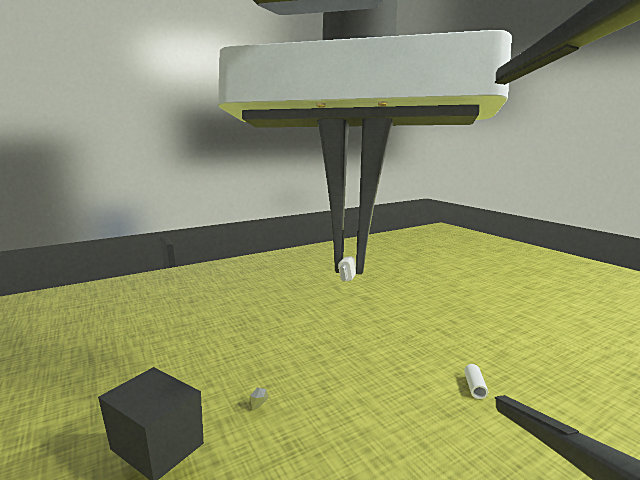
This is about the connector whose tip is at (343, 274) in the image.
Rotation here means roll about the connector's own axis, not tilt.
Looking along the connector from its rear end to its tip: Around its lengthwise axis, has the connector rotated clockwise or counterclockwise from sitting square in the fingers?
Clockwise
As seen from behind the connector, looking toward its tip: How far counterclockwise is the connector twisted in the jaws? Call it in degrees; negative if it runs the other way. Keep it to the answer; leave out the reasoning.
-11
